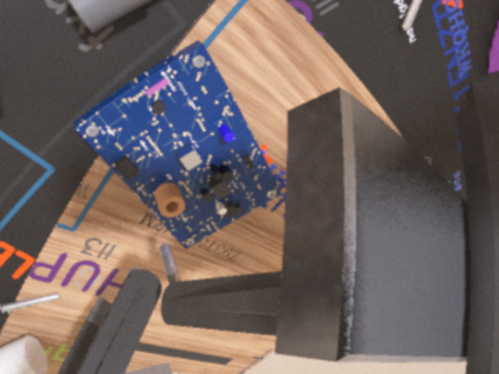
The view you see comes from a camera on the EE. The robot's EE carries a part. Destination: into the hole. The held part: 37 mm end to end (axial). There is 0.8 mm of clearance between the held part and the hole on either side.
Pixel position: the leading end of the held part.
(164, 247)
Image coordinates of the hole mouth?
(172, 207)
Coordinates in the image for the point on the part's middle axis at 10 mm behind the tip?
(170, 265)
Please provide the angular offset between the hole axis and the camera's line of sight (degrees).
40.4
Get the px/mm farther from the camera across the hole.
1.6
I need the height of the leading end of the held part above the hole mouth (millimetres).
29.3
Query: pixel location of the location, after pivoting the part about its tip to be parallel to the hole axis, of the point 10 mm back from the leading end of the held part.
(169, 265)
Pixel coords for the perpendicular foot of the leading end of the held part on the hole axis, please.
(188, 249)
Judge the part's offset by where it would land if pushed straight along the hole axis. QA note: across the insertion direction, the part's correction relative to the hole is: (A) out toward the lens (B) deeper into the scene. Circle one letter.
B
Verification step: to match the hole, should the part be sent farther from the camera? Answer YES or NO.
YES
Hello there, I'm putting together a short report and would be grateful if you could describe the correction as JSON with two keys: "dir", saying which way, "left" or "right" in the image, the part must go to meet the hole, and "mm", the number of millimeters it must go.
{"dir": "right", "mm": 9.3}
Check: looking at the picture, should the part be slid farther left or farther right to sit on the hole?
Farther right
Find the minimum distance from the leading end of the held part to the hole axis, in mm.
10.8
